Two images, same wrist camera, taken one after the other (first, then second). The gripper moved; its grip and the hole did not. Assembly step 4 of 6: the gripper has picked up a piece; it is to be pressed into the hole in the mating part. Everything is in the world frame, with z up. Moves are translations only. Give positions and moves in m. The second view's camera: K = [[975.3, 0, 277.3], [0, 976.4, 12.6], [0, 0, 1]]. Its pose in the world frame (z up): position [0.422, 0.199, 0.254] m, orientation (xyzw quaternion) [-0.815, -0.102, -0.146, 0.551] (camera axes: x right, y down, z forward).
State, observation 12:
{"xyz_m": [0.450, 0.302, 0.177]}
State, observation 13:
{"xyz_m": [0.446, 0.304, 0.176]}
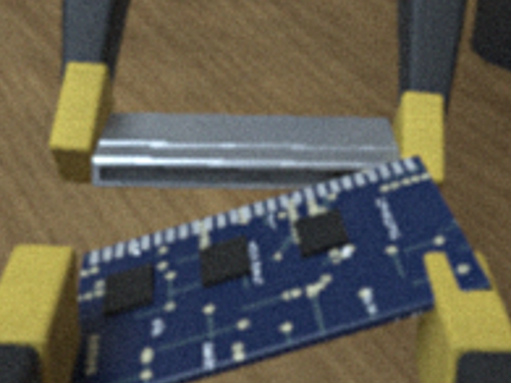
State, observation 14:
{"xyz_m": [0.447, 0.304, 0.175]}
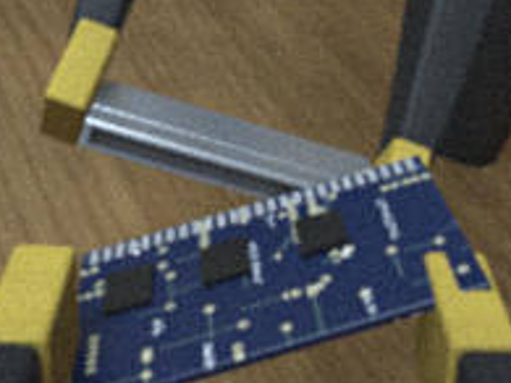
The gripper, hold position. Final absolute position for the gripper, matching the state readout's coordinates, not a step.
[0.447, 0.304, 0.175]
